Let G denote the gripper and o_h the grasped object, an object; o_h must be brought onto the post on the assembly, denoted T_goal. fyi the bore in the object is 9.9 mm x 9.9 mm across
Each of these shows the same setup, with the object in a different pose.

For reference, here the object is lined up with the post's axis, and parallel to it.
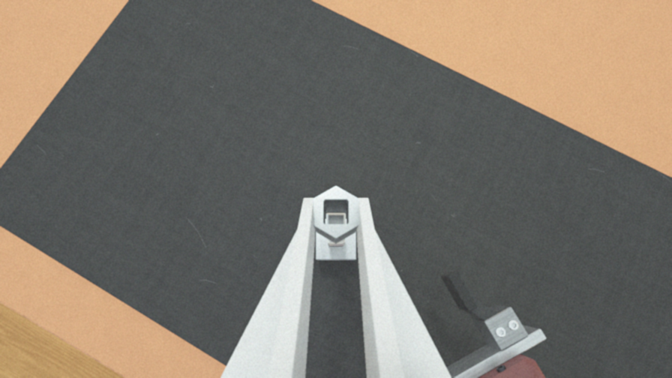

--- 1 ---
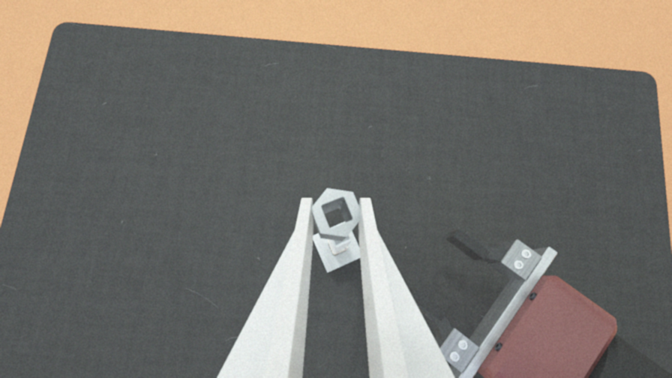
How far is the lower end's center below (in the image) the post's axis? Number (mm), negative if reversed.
-5.9
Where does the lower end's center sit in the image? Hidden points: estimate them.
[333, 221]
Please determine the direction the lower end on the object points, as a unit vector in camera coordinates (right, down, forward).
[-0.04, 0.19, 0.98]
